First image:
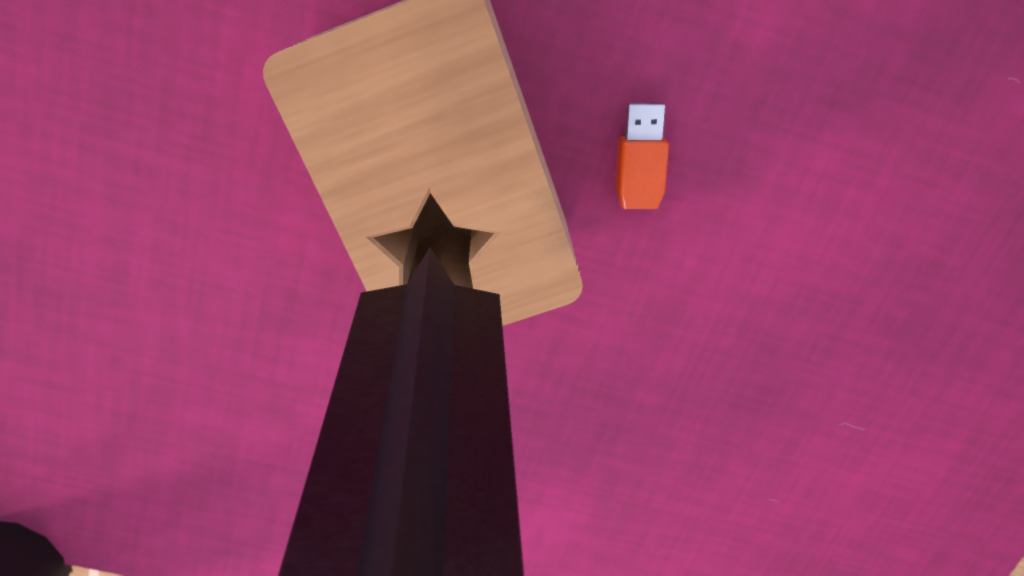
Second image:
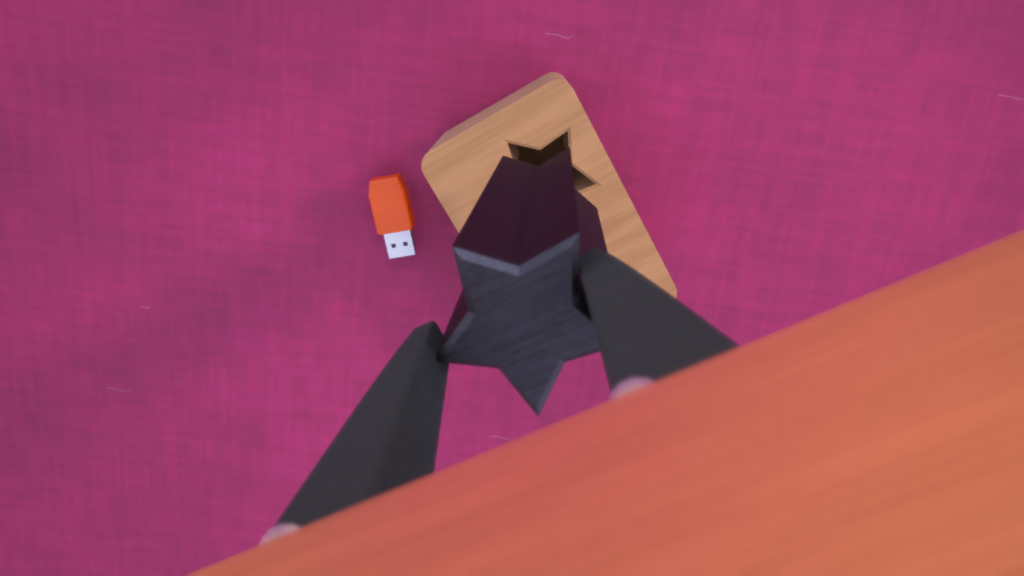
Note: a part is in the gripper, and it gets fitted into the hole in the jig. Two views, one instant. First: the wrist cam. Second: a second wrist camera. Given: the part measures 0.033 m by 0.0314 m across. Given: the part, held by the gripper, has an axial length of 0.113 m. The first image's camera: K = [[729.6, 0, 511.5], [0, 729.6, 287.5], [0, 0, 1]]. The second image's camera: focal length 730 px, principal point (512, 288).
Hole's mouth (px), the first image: (434, 254)
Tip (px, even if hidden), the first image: (431, 310)
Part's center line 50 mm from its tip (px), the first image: (418, 439)
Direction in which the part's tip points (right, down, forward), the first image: [-0.05, -0.44, 0.90]
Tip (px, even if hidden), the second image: (541, 196)
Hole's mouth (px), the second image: (545, 178)
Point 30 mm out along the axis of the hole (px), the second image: (547, 195)
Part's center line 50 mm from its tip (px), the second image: (537, 233)
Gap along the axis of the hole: 34.0 mm
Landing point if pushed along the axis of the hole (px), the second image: (540, 176)
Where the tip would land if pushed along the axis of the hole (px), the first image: (440, 258)
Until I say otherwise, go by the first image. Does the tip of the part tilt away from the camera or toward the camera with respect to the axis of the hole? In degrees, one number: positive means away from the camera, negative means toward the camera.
-1.3
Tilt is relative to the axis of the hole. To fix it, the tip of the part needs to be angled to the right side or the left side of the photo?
It needs to be angled to the right side.
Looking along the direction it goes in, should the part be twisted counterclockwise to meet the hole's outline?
Yes.
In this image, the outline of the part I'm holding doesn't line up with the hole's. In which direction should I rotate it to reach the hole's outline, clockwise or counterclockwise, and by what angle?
Counterclockwise, 3.9°.
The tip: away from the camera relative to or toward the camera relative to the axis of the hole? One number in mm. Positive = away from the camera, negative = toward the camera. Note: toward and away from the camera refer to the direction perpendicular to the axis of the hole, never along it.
0.6
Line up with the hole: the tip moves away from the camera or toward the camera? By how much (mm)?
Toward, 0.6 mm
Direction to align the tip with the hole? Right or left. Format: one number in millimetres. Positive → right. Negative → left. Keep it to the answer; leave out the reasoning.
-1.8
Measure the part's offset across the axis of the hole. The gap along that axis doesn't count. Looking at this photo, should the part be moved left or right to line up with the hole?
It should be moved left.
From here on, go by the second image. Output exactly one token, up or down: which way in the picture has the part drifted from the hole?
up
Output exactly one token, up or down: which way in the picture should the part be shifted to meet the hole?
down
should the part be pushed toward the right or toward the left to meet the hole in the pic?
toward the right
